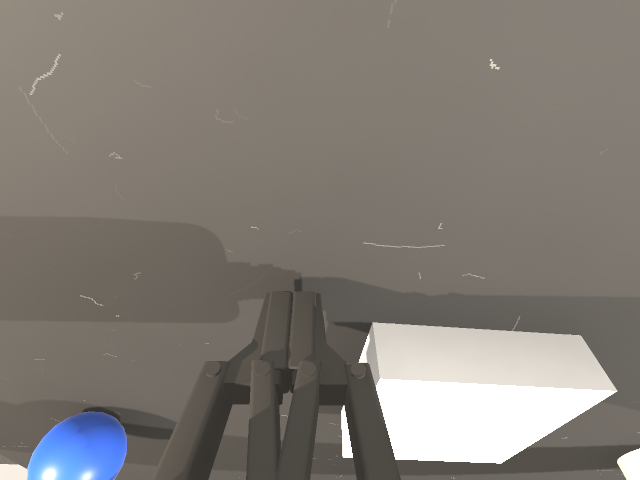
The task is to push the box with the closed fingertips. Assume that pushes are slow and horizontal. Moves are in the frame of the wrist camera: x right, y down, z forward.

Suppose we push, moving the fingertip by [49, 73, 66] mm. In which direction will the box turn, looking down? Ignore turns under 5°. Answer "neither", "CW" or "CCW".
CCW

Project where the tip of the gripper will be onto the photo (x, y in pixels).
[385, 407]

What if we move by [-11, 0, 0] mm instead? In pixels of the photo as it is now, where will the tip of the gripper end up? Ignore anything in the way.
[266, 305]

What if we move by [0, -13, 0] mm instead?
[294, 272]
